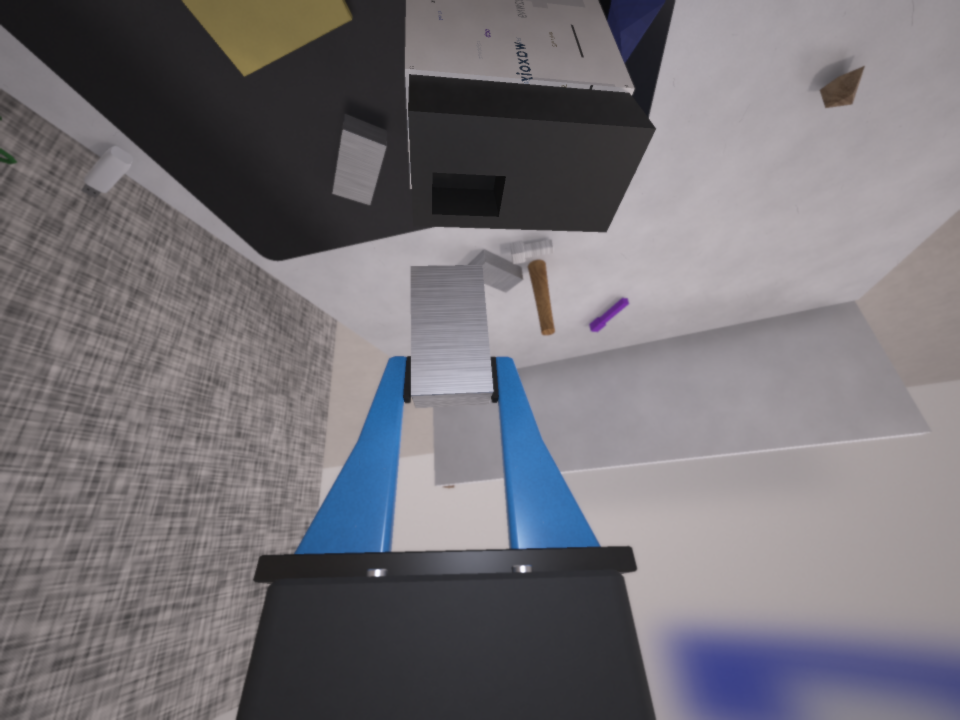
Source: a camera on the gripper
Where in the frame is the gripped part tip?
[447, 277]
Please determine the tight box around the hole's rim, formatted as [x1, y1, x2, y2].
[432, 172, 506, 216]
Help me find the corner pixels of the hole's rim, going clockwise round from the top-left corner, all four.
[432, 172], [506, 176], [498, 216], [432, 214]
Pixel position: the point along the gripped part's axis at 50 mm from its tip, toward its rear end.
[452, 395]
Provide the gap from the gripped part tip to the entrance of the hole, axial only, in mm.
30.1 mm
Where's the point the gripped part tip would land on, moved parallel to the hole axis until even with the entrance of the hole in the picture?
[444, 230]
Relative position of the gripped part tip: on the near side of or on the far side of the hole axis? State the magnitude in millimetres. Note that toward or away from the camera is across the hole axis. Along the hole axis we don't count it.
far side, 15.7 mm
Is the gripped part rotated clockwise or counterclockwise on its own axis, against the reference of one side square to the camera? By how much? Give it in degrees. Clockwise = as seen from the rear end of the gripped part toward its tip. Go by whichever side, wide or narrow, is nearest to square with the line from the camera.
clockwise, 0.9°
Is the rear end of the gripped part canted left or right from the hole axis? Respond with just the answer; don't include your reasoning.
left
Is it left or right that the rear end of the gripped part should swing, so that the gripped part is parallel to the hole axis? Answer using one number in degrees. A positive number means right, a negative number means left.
1.6
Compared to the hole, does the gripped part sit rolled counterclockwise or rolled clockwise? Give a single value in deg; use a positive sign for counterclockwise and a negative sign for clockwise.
3.4
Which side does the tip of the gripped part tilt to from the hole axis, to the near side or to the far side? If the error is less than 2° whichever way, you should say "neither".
near side
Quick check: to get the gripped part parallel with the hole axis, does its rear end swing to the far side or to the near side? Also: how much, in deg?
near side, 11.7°
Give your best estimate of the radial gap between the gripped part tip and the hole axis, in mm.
19.5 mm
